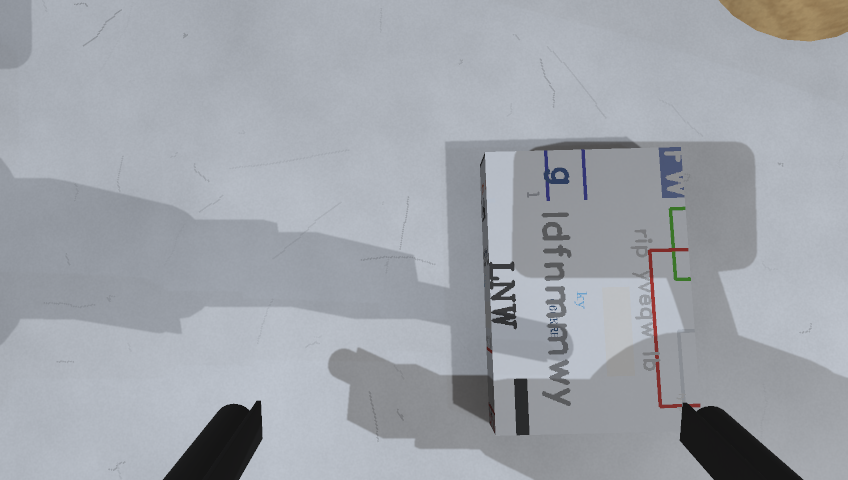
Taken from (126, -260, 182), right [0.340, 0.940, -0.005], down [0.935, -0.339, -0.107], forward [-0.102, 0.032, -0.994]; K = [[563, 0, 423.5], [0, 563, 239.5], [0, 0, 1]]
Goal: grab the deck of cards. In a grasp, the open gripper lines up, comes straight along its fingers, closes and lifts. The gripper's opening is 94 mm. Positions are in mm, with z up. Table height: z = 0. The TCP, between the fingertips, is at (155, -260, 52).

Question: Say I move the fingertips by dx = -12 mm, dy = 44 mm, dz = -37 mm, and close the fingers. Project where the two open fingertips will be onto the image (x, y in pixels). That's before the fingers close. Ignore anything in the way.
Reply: (426, 302) and (744, 303)

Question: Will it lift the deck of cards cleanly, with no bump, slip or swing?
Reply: Yes.
